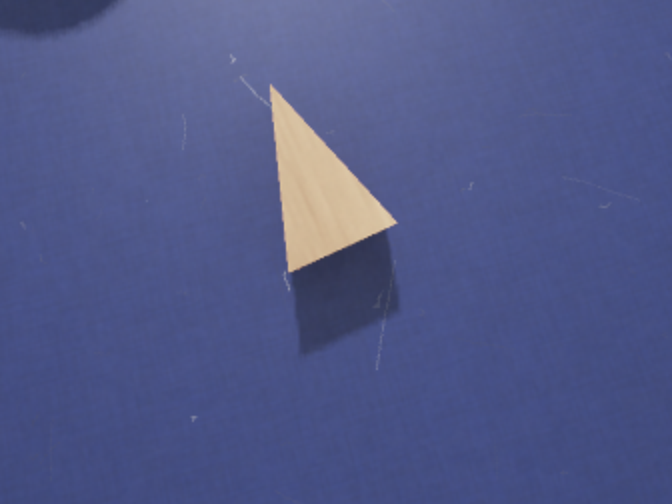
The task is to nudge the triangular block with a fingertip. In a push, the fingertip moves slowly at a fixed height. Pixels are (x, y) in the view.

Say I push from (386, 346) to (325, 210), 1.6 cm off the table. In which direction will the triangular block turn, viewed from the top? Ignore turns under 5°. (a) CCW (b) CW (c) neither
c

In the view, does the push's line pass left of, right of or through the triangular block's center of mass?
Through it

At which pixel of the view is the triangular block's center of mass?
(317, 195)
